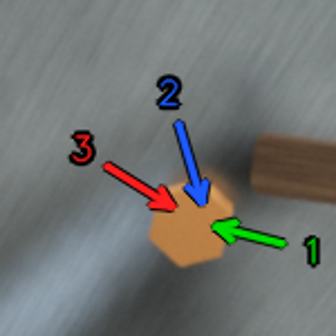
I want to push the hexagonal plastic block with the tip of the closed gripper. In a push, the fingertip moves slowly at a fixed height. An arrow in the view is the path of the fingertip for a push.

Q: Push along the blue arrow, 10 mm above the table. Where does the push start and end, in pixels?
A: From (178, 124) to (201, 201)

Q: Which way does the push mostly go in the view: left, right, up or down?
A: down

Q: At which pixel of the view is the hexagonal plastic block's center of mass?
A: (192, 221)

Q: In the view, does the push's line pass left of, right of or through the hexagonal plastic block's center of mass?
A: Right of it

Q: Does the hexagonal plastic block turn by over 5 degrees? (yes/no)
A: yes
